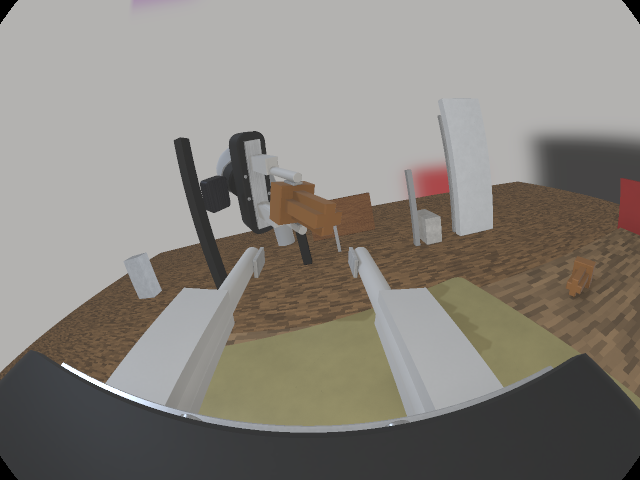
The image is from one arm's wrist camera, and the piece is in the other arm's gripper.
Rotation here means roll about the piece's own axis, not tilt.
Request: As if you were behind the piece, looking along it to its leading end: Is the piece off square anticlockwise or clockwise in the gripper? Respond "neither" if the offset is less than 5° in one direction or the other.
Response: Anticlockwise
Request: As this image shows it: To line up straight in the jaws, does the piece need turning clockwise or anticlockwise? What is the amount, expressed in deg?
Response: Anticlockwise, 11°
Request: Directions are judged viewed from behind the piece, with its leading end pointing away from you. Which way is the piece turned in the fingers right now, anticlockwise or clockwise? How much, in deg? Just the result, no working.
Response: Anticlockwise, 11°
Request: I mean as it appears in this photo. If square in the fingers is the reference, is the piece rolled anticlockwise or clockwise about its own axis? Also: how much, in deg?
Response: Clockwise, 11°
